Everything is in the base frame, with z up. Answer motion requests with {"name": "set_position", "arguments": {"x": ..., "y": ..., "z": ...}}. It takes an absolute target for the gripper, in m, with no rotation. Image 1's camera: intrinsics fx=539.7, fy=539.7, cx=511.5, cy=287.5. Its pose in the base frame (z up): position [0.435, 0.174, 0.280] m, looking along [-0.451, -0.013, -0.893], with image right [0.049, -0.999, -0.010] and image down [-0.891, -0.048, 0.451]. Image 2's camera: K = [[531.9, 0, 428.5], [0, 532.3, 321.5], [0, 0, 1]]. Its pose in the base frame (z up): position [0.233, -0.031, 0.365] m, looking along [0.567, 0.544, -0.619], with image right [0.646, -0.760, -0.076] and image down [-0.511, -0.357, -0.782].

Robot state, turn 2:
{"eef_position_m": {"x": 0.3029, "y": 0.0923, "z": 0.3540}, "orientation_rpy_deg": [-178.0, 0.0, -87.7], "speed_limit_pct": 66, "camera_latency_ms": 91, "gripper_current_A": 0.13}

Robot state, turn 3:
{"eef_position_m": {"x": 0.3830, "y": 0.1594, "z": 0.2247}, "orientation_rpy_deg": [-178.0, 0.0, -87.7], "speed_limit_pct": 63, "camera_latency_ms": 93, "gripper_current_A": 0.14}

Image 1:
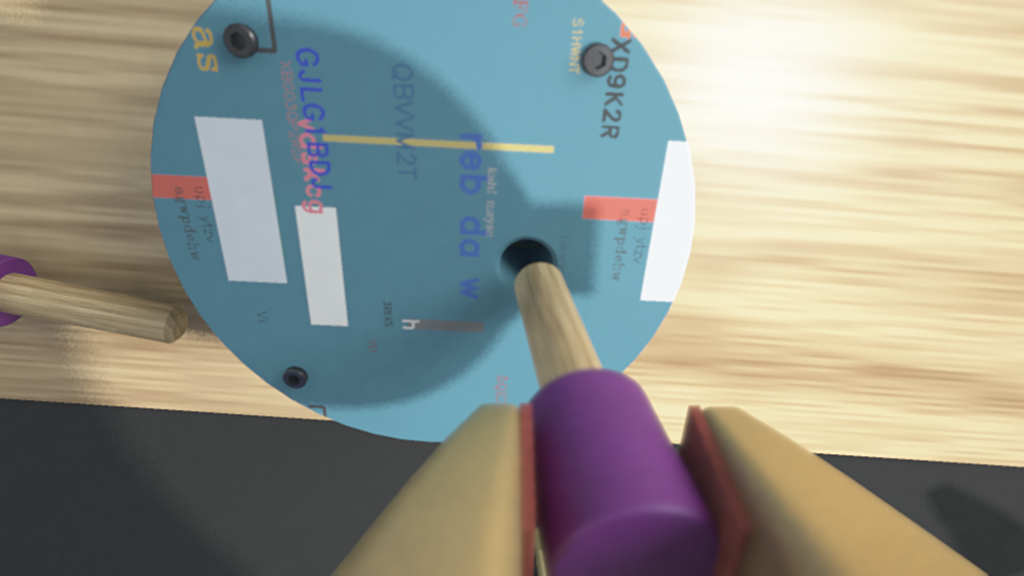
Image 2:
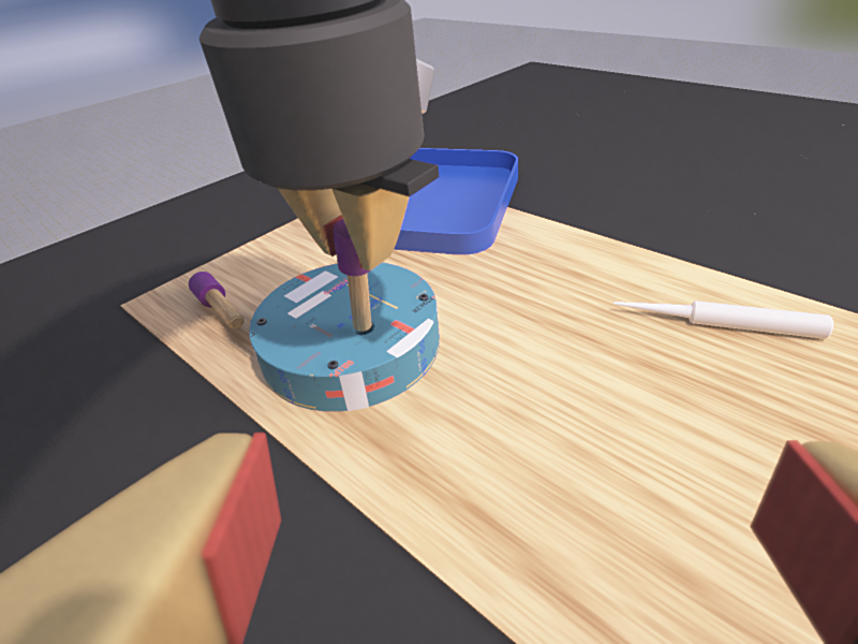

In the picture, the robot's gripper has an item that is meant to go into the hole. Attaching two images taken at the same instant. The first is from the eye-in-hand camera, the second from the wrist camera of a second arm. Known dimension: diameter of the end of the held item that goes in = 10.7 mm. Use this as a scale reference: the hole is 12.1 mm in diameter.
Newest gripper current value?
0.14 A
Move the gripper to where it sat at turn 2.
{"name": "set_position", "arguments": {"x": 0.3029, "y": 0.0923, "z": 0.3540}}
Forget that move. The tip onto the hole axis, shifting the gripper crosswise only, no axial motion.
{"name": "set_position", "arguments": {"x": 0.3852, "y": 0.1620, "z": 0.2247}}
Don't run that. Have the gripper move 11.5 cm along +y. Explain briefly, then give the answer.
Now at {"x": 0.3830, "y": 0.1594, "z": 0.2247}
Move by {"x": 0.0000, "y": 0.1150, "z": 0.0000}
x: 0.3830 + 0.0000 = 0.3830
y: 0.1594 + 0.1150 = 0.2744
z: 0.2247 + 0.0000 = 0.2247
Answer: {"name": "set_position", "arguments": {"x": 0.3830, "y": 0.2744, "z": 0.2247}}
